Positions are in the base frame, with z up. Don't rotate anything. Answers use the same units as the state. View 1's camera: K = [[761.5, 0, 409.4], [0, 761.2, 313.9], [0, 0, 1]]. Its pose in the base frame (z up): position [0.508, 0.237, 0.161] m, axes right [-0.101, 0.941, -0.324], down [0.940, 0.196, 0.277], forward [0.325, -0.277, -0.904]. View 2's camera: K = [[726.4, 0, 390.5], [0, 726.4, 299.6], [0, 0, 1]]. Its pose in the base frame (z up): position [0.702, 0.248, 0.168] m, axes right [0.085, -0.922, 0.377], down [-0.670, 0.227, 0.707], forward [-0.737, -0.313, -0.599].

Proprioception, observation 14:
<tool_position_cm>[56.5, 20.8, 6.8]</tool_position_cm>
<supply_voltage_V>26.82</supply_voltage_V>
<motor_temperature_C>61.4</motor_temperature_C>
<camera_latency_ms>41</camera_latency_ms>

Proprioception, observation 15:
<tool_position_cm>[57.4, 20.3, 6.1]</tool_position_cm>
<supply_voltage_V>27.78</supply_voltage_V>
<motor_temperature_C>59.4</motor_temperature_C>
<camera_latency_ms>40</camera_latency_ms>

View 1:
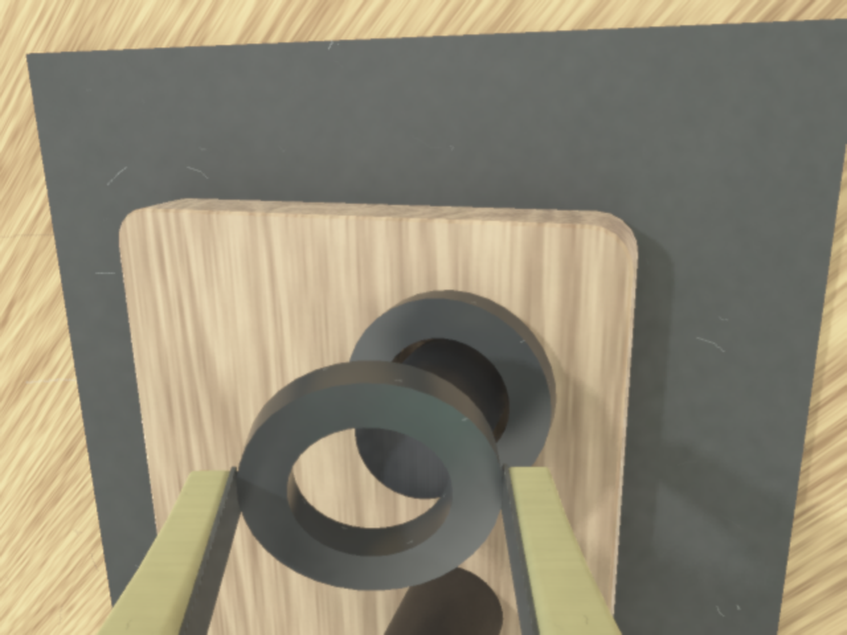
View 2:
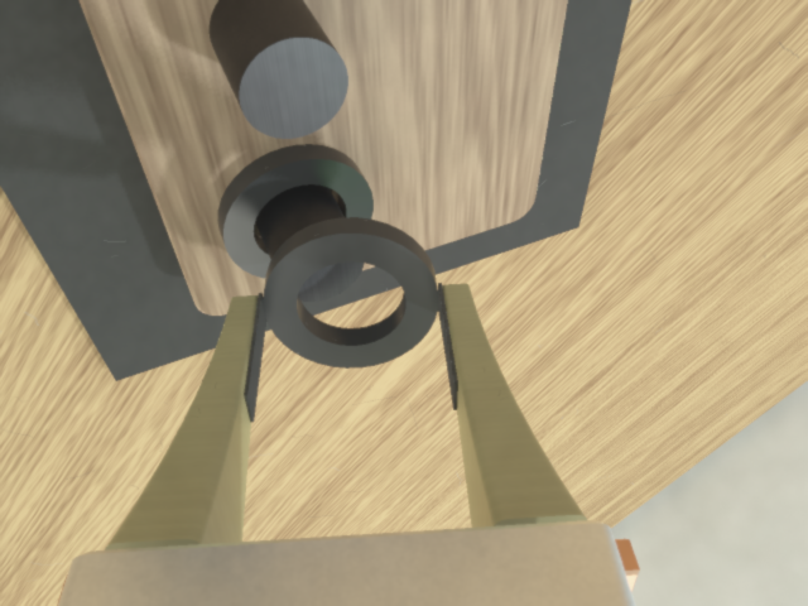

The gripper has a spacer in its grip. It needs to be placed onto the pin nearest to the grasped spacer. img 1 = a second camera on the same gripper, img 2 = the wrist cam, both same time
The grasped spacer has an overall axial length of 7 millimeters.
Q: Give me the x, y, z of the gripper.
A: [57.4, 20.3, 6.1]

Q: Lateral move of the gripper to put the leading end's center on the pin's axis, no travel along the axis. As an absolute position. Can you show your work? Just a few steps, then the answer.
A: Now at [57.4, 20.3, 6.1]
Move by [-0.2, 0.4, 0.0]
x: 57.4 - 0.2 = 57.2
y: 20.3 + 0.4 = 20.7
z: 6.1 + 0.0 = 6.1
=> [57.2, 20.7, 6.1]

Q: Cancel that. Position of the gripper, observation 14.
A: [56.5, 20.8, 6.8]
